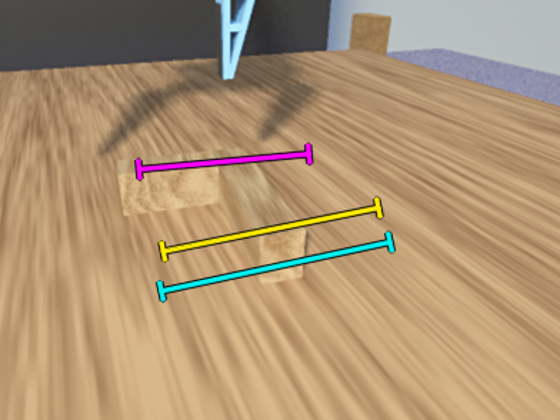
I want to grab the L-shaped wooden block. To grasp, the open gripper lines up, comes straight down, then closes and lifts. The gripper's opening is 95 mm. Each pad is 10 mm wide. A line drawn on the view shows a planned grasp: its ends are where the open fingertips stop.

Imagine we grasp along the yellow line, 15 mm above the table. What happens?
It's held firmly, and lifts cleanly.
